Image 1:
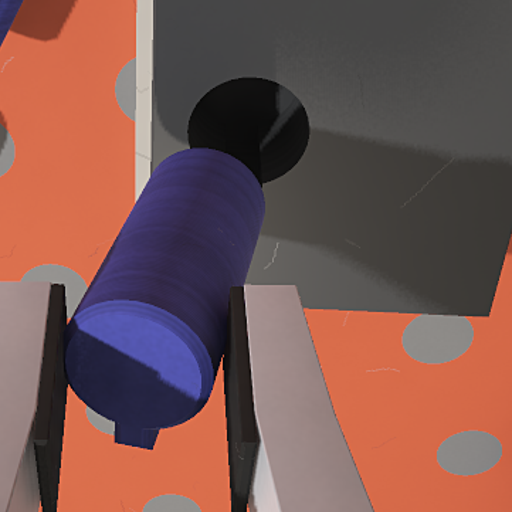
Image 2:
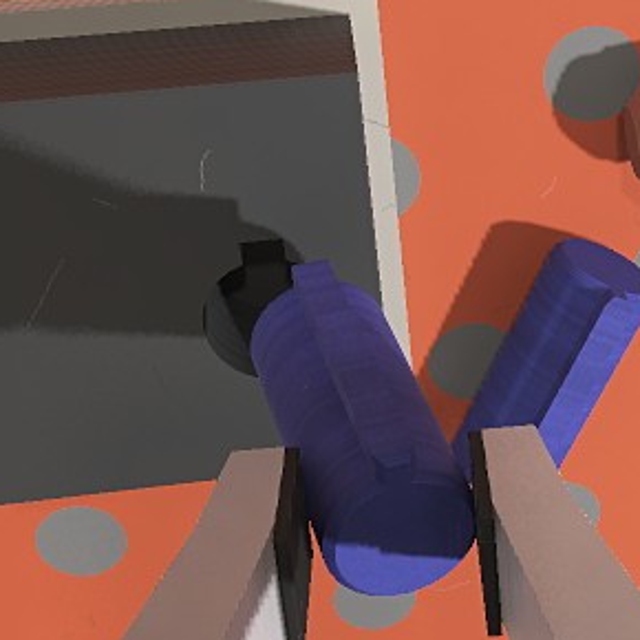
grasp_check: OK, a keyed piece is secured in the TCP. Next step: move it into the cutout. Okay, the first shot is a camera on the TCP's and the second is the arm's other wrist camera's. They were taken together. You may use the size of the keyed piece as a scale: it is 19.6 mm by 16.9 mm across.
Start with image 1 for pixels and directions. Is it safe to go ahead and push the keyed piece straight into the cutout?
No. Swing the keyed piece's tail end 10.5° right and 4.6° away from the camera, pivoting on its tip. Shift the keyed piece 6.2 mm right and 3.8 mm toward the camera. Then push it straight in.
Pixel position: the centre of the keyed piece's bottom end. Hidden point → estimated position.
(206, 200)
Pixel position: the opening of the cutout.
(248, 133)
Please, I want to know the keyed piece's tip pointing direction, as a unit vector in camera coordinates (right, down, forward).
[0.24, -0.48, 0.84]
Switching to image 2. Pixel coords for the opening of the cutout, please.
(273, 320)
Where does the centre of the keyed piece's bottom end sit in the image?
(317, 335)
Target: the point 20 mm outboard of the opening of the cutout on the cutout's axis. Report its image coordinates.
(273, 403)
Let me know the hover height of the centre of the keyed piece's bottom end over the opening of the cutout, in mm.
12.4
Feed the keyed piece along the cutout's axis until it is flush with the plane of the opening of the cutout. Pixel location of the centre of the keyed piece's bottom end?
(314, 287)
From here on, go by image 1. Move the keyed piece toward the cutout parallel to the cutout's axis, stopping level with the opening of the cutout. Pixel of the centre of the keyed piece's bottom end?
(207, 156)
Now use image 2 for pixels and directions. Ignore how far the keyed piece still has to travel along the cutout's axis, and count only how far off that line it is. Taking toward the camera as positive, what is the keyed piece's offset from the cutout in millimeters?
4.8 mm
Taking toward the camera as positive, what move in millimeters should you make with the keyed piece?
-4.8 mm
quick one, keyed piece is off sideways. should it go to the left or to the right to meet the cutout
to the left
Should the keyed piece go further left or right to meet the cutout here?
left
